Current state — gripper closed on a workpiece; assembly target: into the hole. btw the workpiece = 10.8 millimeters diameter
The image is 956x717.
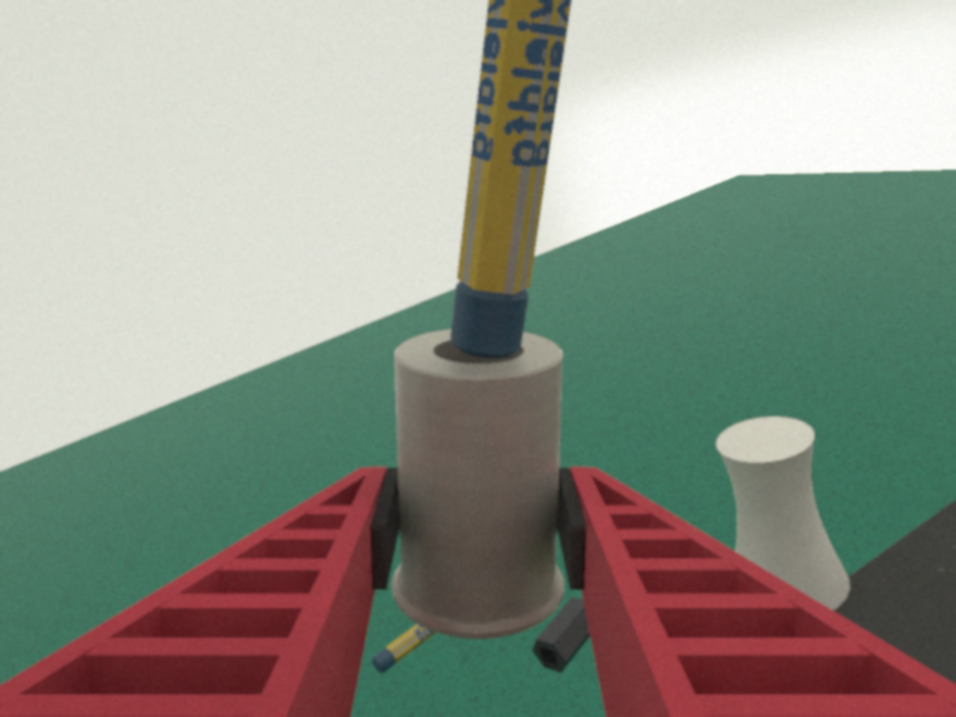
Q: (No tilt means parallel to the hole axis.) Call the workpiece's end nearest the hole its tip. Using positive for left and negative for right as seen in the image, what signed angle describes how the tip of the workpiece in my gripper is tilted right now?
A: 7°
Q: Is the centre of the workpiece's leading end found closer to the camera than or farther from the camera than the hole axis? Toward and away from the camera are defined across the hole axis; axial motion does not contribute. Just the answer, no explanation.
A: closer
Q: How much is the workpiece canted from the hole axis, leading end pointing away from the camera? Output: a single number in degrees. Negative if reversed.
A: 3
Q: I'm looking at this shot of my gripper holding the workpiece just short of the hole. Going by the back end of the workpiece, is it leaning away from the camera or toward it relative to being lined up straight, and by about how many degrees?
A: Toward the camera, 3°
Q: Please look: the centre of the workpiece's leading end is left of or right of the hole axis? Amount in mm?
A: 1.0 mm right
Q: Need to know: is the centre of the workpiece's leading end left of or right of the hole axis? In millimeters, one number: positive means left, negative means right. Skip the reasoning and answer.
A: -1.0
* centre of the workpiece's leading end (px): [484, 347]
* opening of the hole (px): [478, 349]
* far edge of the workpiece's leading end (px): [485, 338]
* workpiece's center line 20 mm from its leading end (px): [502, 216]
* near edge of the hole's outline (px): [478, 363]
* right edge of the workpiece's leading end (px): [513, 351]
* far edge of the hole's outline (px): [478, 337]
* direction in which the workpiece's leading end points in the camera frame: [-0.12, 0.93, 0.35]
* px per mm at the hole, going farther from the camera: 1.9
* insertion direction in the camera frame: [0.00, 0.95, 0.30]
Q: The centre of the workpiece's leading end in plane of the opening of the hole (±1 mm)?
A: yes
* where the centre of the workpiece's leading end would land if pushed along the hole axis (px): [484, 352]
